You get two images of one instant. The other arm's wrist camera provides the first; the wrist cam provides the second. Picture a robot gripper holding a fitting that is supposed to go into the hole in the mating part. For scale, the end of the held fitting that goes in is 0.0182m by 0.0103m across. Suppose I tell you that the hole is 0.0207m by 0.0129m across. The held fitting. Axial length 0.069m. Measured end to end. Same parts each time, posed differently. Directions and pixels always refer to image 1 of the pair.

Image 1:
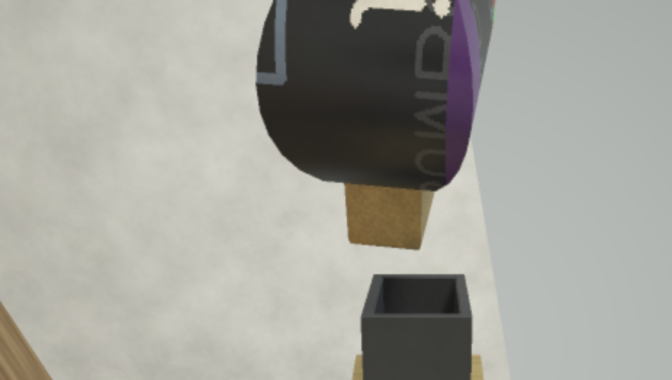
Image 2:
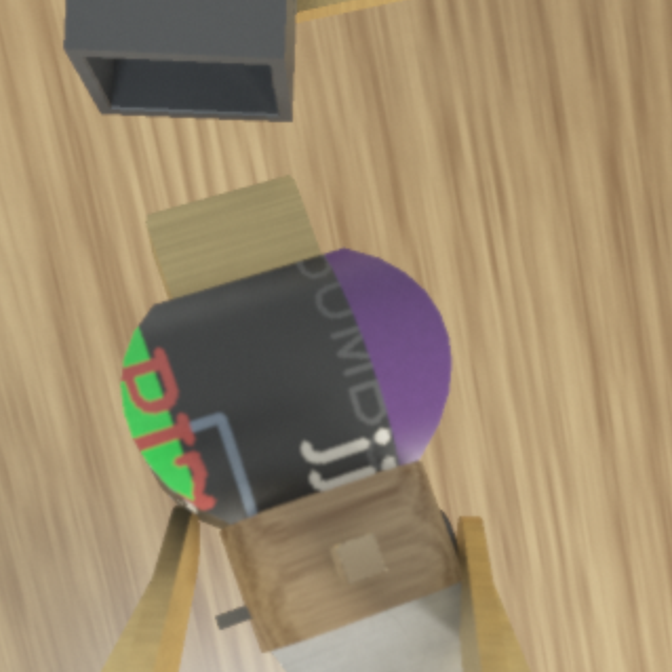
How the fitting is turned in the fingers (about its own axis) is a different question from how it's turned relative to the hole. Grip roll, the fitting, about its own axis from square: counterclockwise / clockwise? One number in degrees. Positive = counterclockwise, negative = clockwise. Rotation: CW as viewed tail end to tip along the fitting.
-7
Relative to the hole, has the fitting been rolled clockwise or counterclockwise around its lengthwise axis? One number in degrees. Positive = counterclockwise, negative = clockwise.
-8
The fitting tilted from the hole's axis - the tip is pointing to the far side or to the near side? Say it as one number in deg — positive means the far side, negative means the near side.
+22
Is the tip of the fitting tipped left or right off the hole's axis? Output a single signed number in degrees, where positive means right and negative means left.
-1
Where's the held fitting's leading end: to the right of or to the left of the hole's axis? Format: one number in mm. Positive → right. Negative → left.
-3.4
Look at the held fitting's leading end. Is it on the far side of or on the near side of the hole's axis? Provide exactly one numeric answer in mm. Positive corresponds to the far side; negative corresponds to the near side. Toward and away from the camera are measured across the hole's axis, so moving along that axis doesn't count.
-3.9
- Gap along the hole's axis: 13.5 mm

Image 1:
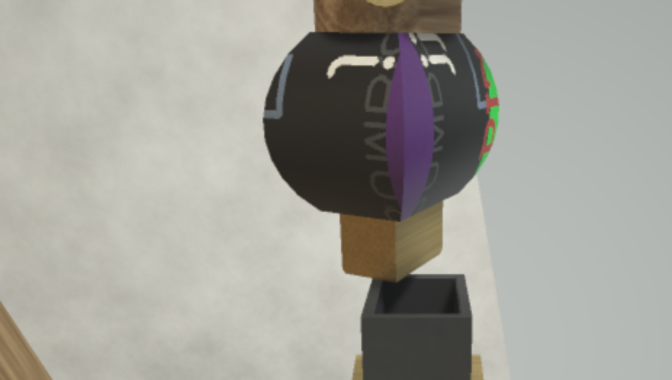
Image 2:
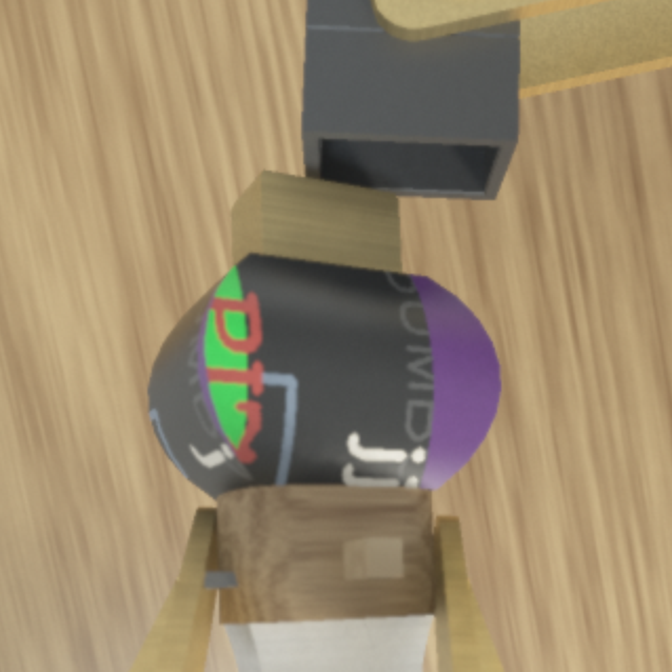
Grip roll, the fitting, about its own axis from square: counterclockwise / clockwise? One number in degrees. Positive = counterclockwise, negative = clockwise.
-26
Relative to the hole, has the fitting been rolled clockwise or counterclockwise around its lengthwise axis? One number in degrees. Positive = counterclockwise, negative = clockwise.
-26
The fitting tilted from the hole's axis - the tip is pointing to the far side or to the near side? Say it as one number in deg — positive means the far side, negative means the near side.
+4
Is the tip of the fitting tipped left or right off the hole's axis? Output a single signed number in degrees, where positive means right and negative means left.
0
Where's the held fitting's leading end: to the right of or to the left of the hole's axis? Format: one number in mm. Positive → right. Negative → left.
-3.9
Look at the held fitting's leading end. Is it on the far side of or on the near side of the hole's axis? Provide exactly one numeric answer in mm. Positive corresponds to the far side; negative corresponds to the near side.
+11.1
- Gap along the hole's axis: 2.3 mm
